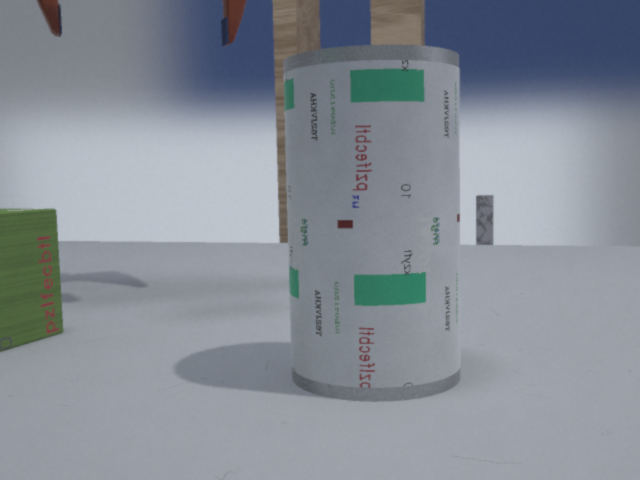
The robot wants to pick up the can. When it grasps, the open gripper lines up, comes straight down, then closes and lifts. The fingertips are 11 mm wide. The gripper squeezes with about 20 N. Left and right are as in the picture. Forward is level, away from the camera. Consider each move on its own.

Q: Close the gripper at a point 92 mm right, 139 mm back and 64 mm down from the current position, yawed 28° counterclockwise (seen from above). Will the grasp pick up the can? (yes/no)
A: no

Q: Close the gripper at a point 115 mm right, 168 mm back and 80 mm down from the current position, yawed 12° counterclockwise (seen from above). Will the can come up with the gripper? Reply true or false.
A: true

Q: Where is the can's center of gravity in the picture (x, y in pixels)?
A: [373, 220]

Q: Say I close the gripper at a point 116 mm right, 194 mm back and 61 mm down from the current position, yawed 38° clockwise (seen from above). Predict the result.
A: It slips out as the fingers close.

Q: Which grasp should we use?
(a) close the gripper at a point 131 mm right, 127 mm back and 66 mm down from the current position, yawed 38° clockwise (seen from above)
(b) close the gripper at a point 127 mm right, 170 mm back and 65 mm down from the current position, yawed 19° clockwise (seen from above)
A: (b)

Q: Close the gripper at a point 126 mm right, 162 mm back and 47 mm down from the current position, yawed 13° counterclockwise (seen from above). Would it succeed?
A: Yes.

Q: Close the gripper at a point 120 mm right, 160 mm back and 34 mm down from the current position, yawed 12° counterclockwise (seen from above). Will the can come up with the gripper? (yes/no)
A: no

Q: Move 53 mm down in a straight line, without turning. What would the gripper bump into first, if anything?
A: Nothing

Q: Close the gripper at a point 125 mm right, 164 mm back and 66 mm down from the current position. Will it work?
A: Yes

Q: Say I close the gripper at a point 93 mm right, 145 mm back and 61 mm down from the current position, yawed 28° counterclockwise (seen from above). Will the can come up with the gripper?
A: No

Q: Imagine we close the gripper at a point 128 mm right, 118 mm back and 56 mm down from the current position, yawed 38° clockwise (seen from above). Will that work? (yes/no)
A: no

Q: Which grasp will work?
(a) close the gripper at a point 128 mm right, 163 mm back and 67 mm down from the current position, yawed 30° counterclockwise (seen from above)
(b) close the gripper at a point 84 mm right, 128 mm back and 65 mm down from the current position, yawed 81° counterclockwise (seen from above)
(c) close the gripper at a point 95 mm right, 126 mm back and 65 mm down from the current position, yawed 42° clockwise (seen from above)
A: (a)

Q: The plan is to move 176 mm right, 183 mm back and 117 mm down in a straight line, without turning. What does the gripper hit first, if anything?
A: The can
